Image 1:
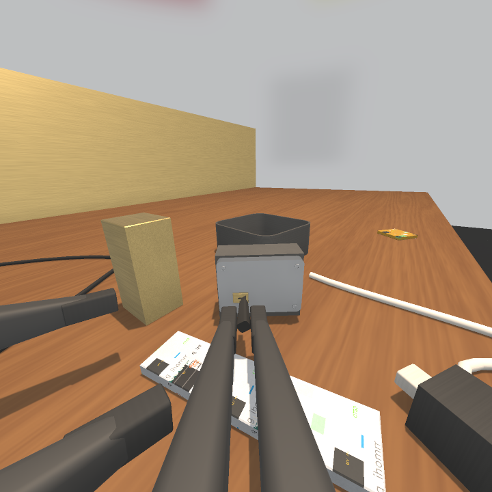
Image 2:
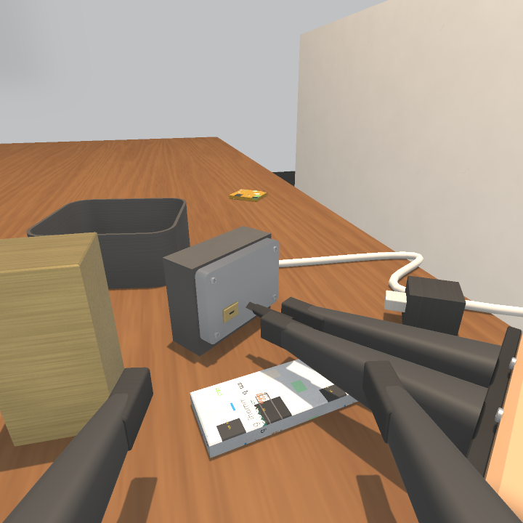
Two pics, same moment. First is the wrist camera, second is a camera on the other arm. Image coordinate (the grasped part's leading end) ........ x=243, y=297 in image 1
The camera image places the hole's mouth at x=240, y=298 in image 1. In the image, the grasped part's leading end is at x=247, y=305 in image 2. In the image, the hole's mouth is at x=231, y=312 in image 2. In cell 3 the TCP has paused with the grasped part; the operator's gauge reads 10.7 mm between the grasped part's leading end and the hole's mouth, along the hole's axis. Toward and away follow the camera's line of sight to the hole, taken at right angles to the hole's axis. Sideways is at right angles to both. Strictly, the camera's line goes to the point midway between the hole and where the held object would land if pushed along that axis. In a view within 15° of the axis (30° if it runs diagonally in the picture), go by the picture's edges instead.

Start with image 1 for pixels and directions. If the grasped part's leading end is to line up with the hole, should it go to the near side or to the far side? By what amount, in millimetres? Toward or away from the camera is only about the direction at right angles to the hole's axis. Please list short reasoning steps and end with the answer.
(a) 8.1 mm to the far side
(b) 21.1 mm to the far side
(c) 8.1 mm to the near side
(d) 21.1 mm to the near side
Image 1: tip at x=243, y=297, hole at x=240, y=298
Image 2: tip at x=247, y=305, hole at x=231, y=312
Let g be the gap along the axis, d the offset away from image 1's camera, and s the offset to the right in image 1
s ≈ 2.4 mm
In image 1 it looks -0.9 mm out along the axis: 0.55 g + 0.83 d - 0.01 s = -0.9
In image 2 it looks 6.7 mm out along the axis: 0.81 g + 0.37 d + 0.45 s = 6.7
Solving: g = 10.6 mm, d = -8.1 mm
Answer: a

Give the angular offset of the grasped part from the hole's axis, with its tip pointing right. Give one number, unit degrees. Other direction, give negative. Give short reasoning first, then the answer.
Tip at x=243, y=297
30 mm back along its center line: x=243, y=325
If it were straight, that would be at x=243, y=324
The difference has a component of 0.1 px left
At about 1.6 px/mm, that's 0.1 / 1.6 = 0.1 mm
Its tail end leans asin(0.1 / 30) = 0° that way
Answer: 0
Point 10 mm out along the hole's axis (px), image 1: x=240, y=305
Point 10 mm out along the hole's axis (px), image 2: x=244, y=318
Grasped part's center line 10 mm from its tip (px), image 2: x=260, y=311
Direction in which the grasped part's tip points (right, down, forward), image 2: [-0.78, -0.30, 0.55]
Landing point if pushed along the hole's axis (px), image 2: x=234, y=299
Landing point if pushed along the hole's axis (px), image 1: x=243, y=289
